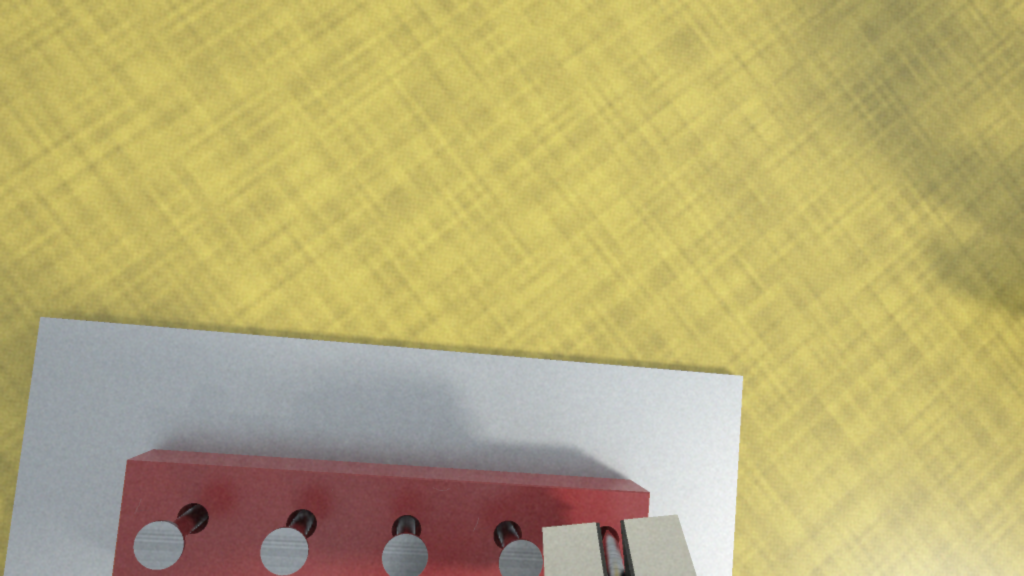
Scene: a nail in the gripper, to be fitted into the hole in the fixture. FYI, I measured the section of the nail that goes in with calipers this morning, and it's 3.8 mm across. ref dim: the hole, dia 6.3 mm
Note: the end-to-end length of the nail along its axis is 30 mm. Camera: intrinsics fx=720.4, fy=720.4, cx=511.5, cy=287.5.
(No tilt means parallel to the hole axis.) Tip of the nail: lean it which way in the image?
Left
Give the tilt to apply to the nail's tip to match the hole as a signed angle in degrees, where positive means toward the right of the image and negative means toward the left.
-9°
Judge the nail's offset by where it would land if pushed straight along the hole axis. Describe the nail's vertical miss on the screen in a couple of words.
Too far up
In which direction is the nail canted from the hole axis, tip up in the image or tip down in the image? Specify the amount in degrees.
18° up
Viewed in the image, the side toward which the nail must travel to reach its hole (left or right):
Right
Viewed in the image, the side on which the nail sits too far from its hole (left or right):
Left
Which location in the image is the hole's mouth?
(605, 540)
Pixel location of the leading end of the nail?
(607, 531)
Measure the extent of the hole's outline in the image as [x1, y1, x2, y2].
[591, 525, 619, 554]
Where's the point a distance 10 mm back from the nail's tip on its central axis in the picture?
(612, 559)
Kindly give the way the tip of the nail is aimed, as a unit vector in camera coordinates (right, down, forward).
[0.03, -0.24, 0.97]
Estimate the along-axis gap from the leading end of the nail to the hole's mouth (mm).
7
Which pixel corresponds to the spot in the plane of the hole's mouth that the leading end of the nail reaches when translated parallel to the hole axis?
(599, 523)
